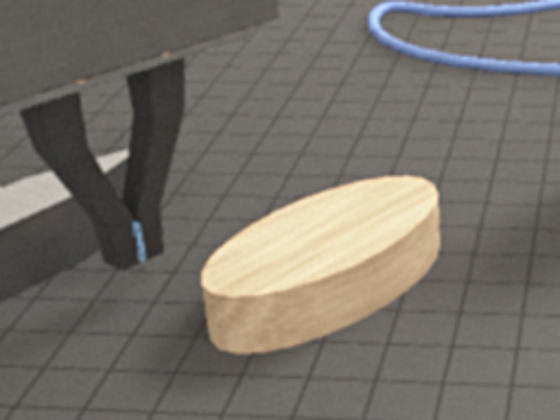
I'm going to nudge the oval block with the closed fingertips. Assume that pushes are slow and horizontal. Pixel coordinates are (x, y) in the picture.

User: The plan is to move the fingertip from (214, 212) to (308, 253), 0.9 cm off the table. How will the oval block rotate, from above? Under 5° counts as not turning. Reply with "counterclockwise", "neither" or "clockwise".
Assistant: neither
